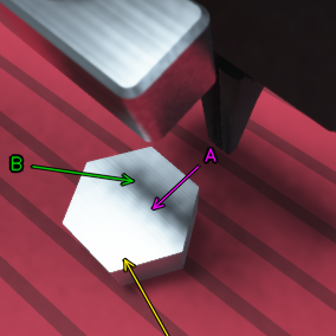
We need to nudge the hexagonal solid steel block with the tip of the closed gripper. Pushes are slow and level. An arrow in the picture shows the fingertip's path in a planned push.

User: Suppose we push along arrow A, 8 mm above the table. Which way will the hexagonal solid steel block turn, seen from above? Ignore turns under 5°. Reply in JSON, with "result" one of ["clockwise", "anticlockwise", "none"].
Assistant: {"result": "none"}
